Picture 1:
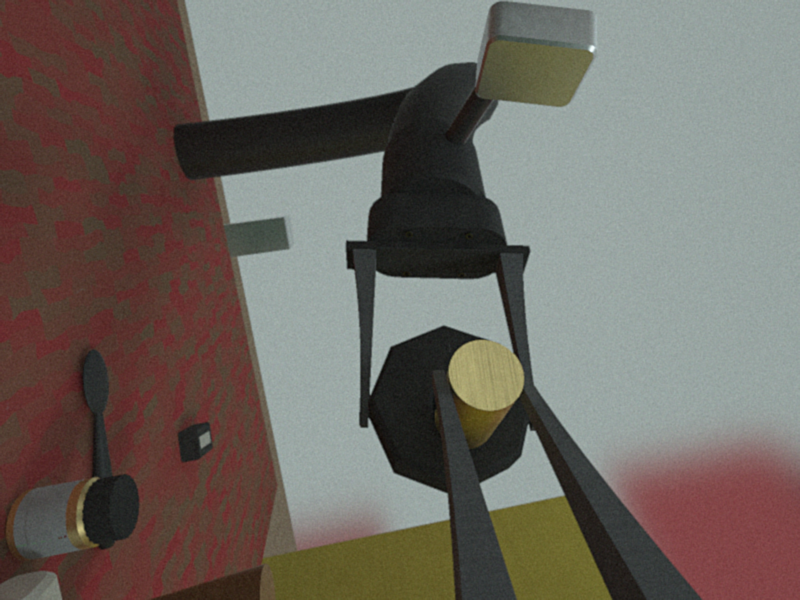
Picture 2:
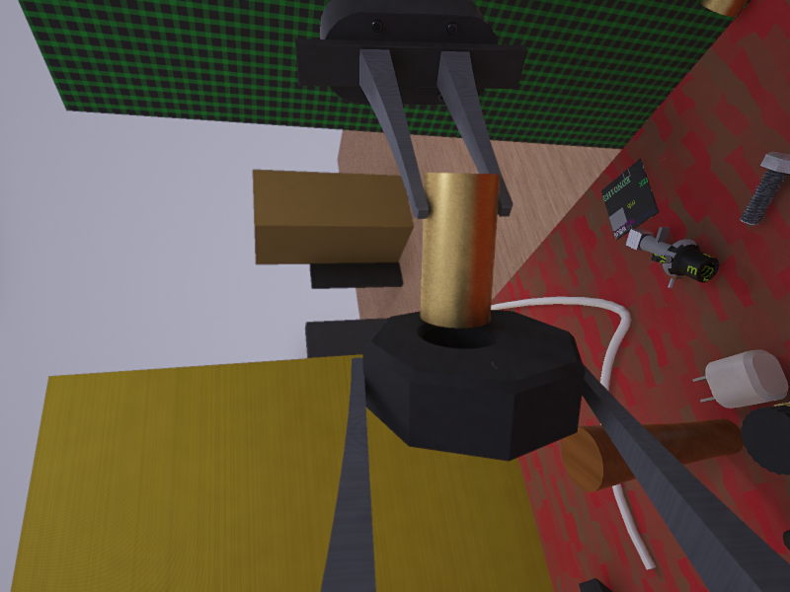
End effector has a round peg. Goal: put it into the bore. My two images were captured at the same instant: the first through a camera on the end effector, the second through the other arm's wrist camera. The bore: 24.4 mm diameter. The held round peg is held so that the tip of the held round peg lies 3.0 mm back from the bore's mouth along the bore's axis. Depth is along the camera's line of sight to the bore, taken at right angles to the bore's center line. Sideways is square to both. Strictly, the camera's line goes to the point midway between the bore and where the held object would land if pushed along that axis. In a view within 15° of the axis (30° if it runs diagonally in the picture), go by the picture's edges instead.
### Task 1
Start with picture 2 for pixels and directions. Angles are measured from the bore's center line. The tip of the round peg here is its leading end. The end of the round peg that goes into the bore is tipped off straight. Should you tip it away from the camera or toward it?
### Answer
away
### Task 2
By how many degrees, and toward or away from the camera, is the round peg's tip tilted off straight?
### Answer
2 degrees, toward the camera.
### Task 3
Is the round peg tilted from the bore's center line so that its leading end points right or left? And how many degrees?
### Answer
0 degrees
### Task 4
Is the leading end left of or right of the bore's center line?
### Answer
left
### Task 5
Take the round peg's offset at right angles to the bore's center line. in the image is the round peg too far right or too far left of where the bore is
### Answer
too far left
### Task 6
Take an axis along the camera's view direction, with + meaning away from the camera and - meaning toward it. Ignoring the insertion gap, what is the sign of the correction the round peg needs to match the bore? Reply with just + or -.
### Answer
-
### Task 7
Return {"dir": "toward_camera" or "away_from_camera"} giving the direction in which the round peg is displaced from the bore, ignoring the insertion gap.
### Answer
{"dir": "away_from_camera"}
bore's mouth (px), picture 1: [461, 404]
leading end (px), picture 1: [464, 419]
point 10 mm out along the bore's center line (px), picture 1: [465, 395]
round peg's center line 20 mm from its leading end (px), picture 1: [472, 402]
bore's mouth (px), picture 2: [459, 332]
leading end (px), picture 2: [454, 317]
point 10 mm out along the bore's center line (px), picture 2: [460, 303]
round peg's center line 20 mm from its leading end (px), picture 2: [457, 260]
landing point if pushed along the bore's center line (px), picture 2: [454, 325]
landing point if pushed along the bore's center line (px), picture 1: [463, 421]
